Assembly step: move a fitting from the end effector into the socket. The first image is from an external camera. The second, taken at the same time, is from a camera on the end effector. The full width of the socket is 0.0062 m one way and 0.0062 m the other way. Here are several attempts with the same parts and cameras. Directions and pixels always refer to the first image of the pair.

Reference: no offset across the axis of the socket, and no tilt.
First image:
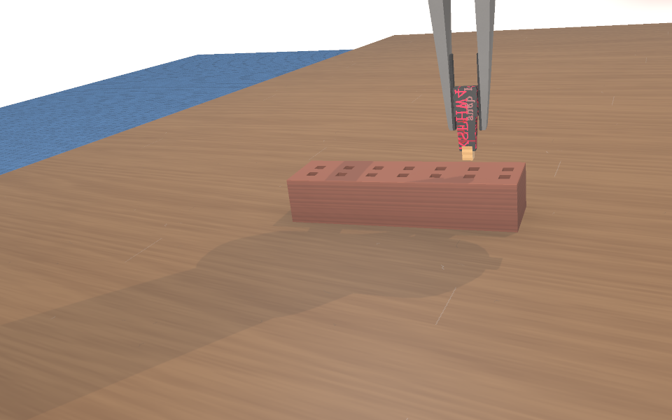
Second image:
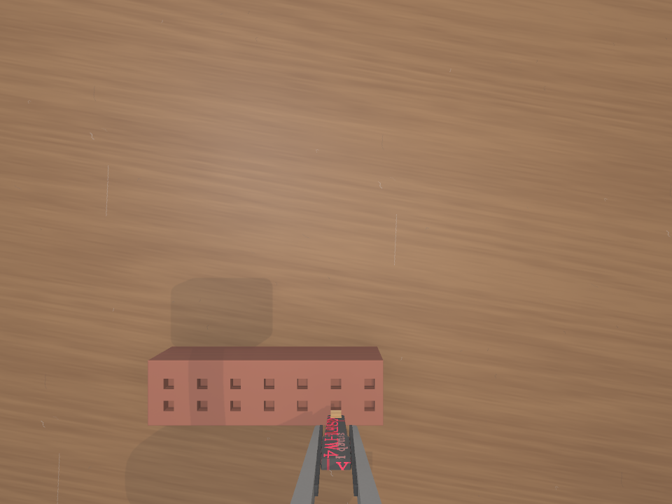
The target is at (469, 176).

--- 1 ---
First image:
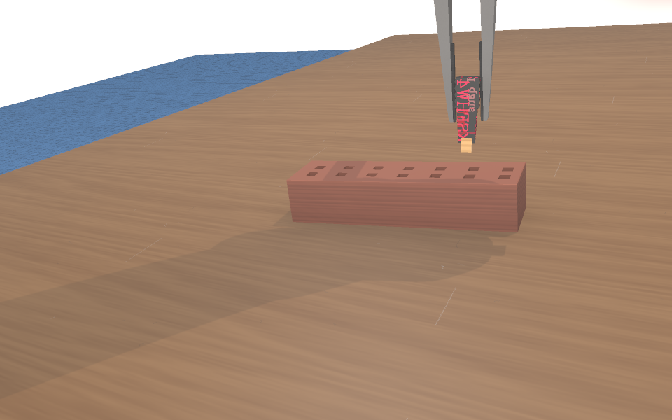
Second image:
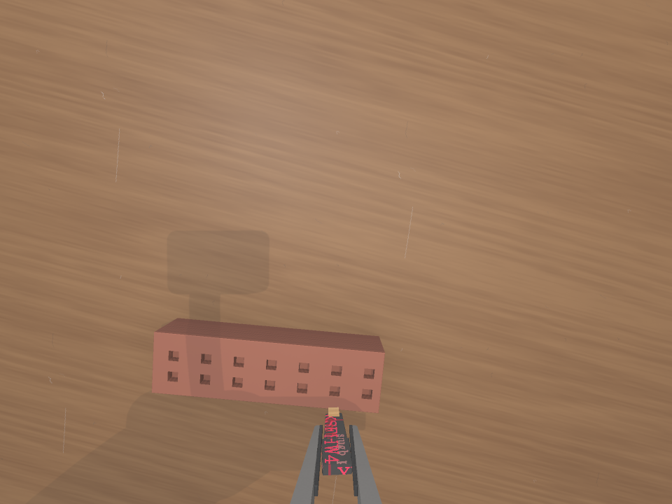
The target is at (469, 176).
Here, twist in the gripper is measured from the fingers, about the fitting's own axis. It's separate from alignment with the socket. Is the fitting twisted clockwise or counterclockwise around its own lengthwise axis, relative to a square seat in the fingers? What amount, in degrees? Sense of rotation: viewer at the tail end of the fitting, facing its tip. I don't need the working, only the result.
0°
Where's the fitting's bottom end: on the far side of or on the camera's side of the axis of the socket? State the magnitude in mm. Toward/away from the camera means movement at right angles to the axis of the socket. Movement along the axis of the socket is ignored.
Camera's side, 3.1 mm
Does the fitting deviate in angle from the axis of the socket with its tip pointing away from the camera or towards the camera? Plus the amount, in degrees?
Away, 1°
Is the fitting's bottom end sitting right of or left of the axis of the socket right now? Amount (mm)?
Left, 0.9 mm

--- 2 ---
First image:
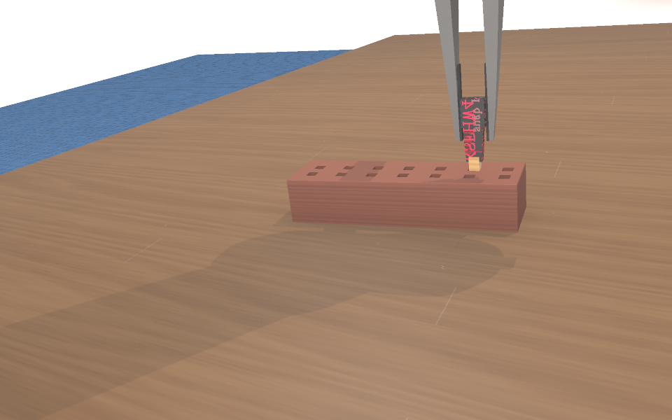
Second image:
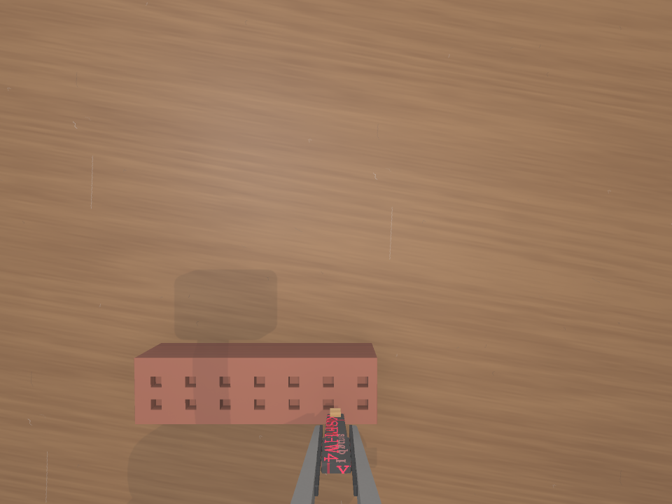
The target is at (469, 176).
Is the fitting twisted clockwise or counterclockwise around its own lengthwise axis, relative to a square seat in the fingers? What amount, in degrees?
0°
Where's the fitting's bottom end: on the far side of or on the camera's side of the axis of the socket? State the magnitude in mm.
Camera's side, 2.9 mm
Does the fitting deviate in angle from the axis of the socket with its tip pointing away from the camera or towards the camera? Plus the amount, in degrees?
Away, 3°
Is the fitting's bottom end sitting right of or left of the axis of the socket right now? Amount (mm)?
Right, 3.4 mm

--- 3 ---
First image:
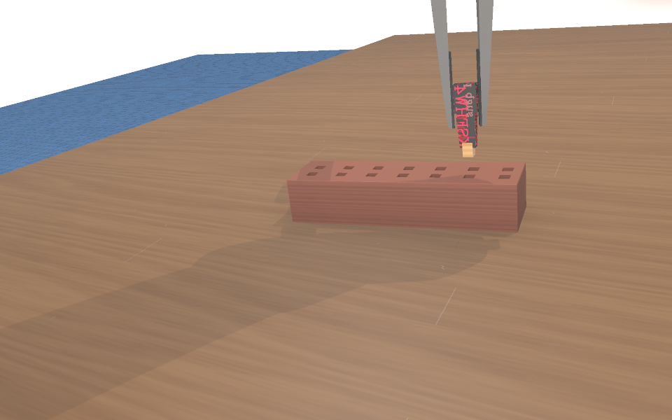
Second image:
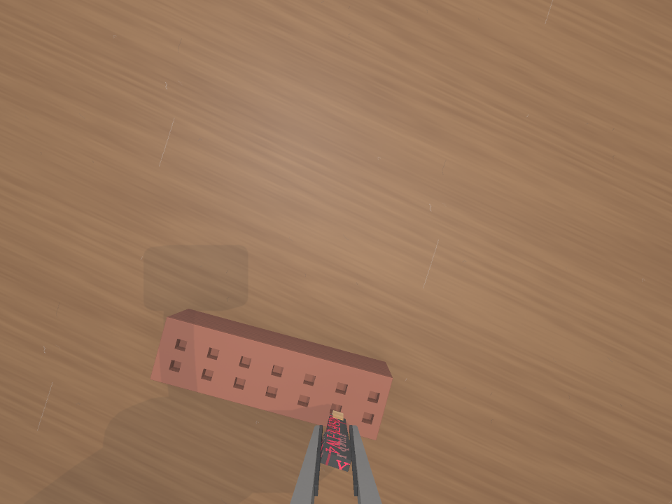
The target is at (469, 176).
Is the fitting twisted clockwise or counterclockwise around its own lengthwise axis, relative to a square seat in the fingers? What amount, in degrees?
Clockwise, 17°
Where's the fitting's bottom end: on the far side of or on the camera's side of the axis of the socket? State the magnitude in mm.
Far side, 1.9 mm
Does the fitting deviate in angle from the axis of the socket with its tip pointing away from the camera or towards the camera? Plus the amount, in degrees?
Towards, 3°
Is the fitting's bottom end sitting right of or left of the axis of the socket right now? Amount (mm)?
Right, 0.4 mm

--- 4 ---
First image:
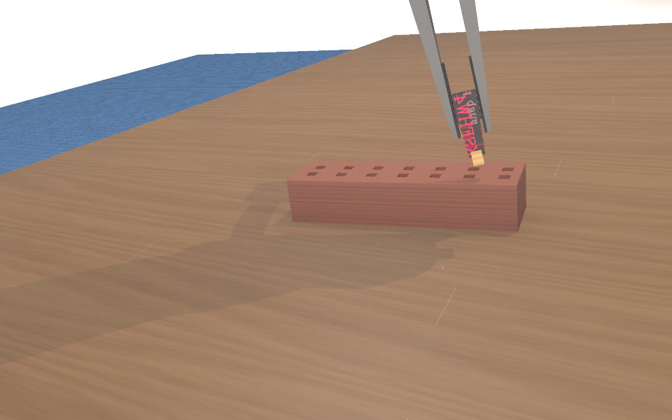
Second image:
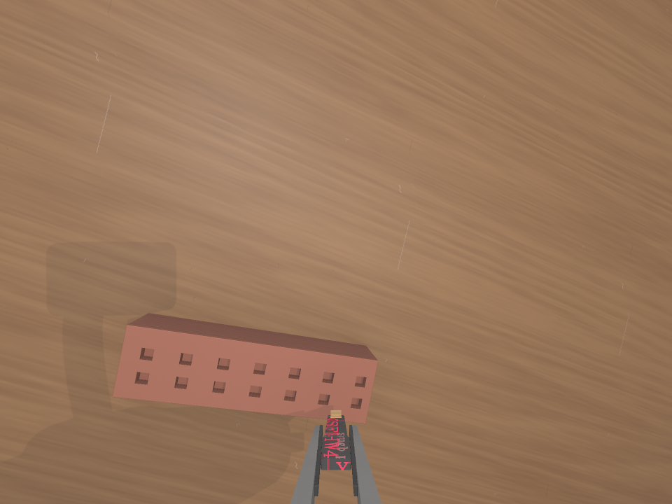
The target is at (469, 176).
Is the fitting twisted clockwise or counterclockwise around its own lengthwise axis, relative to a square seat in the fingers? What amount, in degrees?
0°
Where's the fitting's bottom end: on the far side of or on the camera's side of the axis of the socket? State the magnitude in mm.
Camera's side, 4.9 mm
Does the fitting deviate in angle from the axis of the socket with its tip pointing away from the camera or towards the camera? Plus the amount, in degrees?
Towards, 2°
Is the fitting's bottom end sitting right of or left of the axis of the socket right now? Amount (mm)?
Right, 5.6 mm

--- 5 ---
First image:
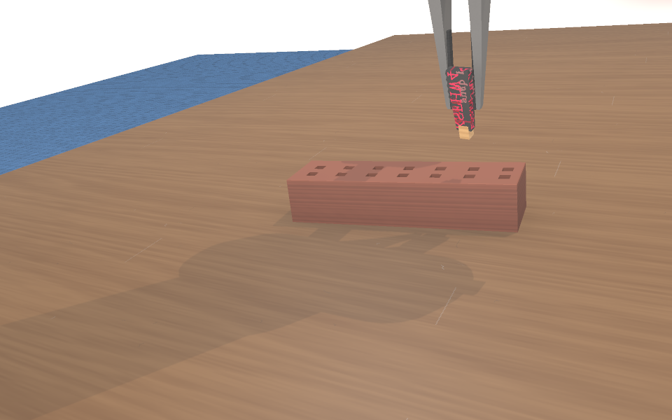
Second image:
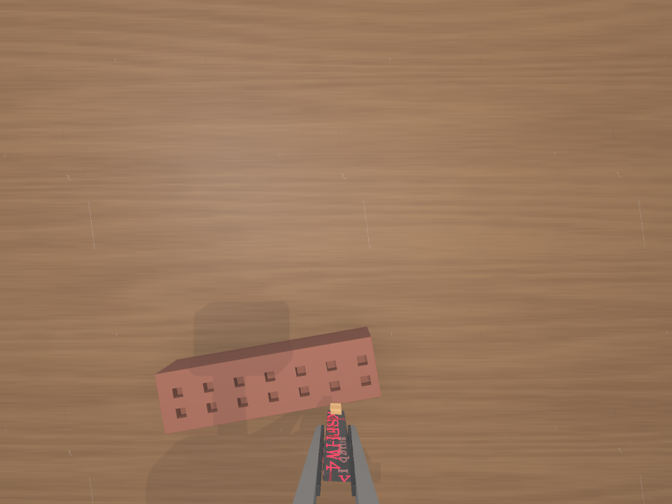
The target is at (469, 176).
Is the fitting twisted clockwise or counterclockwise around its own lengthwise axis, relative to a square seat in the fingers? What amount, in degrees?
Clockwise, 5°
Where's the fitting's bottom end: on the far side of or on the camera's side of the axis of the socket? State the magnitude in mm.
Camera's side, 1.6 mm
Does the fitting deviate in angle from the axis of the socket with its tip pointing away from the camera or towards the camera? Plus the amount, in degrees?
Away, 15°
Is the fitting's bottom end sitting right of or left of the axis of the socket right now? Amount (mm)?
Left, 0.4 mm
